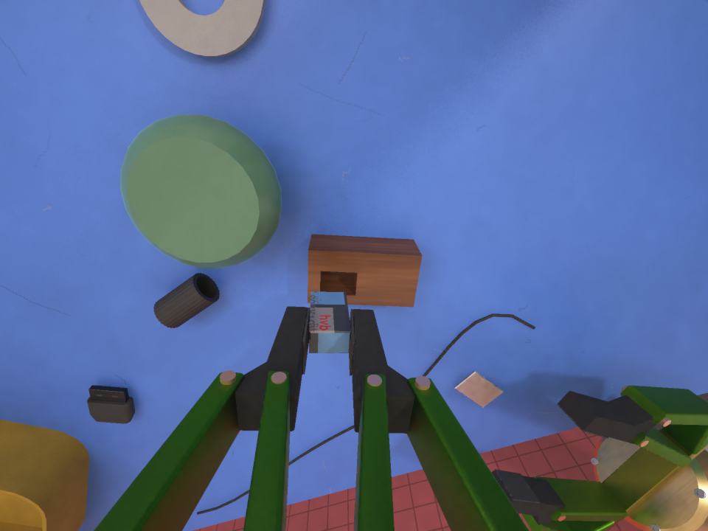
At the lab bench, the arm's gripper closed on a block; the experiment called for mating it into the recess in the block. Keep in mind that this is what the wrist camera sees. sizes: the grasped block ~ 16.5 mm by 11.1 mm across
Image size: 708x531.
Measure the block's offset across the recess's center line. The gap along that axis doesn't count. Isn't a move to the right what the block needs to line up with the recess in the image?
Yes

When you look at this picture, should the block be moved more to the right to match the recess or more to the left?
right

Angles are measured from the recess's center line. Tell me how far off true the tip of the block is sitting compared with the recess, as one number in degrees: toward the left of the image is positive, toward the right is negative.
3°
